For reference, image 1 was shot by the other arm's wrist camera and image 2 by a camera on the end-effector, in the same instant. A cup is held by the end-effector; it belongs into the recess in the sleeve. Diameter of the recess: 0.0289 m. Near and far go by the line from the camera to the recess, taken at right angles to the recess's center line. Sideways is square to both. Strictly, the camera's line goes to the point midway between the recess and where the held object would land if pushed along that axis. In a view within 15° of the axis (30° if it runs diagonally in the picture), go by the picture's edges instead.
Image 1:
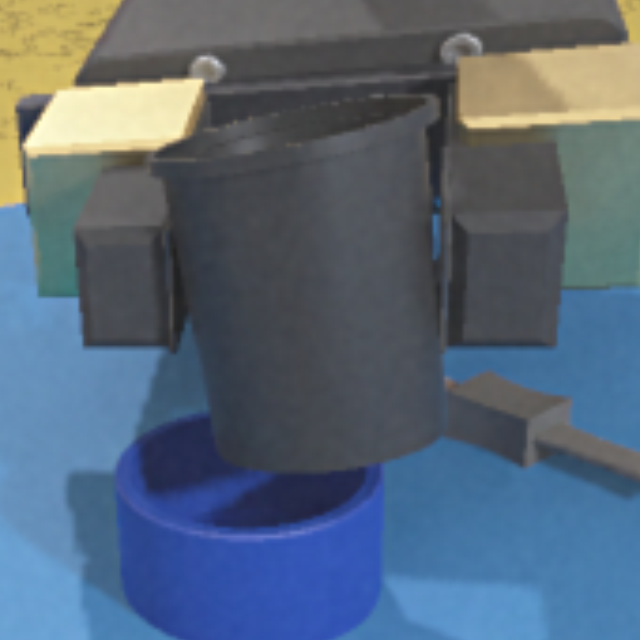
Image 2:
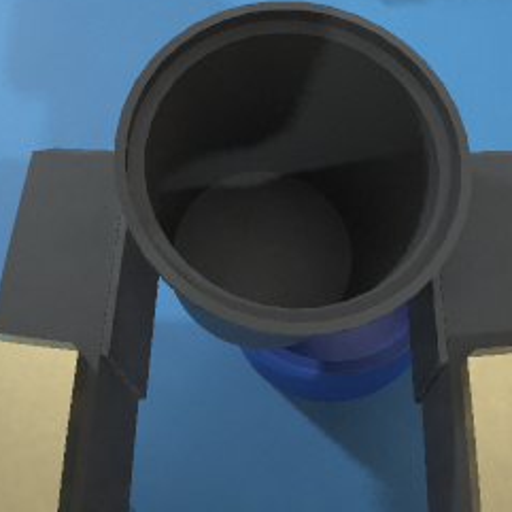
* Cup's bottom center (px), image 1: [328, 435]
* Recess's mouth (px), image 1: [244, 467]
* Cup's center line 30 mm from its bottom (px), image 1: [295, 203]
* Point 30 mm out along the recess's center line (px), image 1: [239, 256]
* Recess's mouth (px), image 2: [333, 267]
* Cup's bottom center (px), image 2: [262, 255]
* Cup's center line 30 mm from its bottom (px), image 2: [286, 186]
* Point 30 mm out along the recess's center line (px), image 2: [342, 157]
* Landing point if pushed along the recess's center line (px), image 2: [264, 269]
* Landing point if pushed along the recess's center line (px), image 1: [328, 468]

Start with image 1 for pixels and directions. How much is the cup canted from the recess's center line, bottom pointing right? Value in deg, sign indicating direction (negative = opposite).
7

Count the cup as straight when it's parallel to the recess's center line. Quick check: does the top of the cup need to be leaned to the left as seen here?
No.

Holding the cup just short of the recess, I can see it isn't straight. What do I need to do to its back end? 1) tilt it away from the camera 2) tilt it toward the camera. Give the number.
2

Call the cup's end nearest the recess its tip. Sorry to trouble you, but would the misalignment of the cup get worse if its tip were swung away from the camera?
No

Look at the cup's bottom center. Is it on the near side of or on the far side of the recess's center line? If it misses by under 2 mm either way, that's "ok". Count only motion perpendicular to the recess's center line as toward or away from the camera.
ok

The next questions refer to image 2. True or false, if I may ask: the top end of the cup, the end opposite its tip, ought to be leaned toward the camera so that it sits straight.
False

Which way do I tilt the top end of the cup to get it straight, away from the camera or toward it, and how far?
Away from the camera, 11 degrees
